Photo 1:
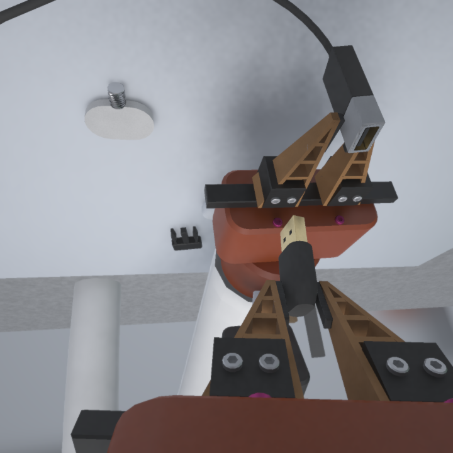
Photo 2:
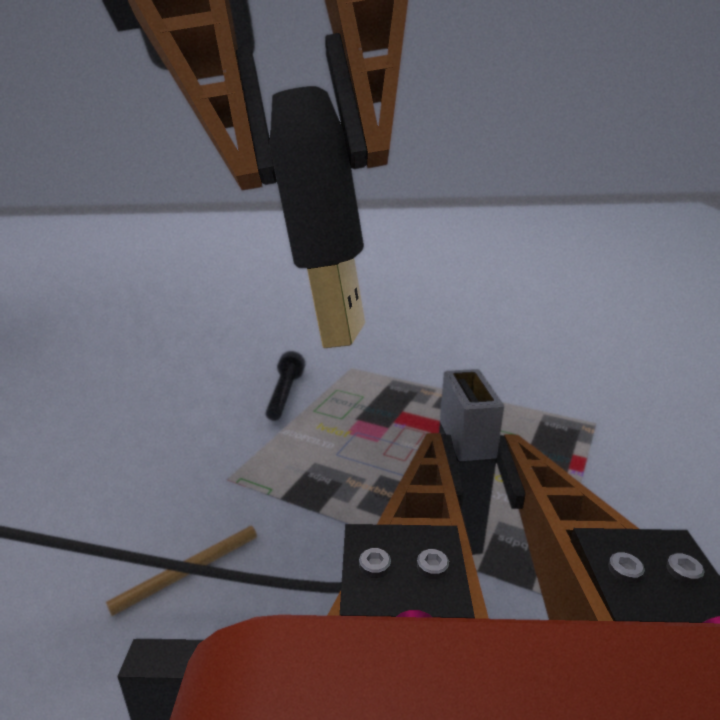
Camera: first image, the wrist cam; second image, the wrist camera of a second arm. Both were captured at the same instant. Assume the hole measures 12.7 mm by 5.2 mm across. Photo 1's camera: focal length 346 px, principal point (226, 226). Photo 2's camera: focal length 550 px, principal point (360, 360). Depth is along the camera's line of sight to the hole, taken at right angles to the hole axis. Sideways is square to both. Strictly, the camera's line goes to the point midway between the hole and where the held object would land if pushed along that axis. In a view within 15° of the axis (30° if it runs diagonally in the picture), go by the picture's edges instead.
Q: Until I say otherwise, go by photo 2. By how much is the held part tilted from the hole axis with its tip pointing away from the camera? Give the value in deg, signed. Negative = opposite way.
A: -7.8
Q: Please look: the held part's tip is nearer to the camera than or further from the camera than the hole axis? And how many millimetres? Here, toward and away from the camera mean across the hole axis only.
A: 26 mm nearer
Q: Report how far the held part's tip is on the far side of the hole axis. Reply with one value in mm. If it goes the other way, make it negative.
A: -26
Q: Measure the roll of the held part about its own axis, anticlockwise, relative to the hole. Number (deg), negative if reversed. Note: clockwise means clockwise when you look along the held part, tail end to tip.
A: -17.1
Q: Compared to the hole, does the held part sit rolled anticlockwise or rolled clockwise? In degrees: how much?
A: 17.1 deg clockwise
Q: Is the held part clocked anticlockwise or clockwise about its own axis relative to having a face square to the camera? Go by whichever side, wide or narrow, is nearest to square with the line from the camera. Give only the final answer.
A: clockwise
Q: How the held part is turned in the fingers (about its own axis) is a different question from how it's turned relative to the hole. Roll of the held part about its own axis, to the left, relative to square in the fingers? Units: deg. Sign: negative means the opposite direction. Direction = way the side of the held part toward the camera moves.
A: +17.1
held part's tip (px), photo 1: (291, 225)
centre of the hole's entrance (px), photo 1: (366, 139)
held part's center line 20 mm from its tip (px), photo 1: (296, 271)
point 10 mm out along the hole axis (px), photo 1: (374, 161)
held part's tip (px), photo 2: (345, 335)
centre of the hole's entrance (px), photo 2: (472, 386)
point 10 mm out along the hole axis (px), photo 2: (477, 343)
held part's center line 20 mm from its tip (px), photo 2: (321, 203)
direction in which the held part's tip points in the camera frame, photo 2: [0.17, 0.94, 0.30]
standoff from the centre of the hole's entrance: 22 mm
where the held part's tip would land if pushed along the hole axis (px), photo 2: (346, 452)
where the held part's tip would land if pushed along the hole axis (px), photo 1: (280, 177)
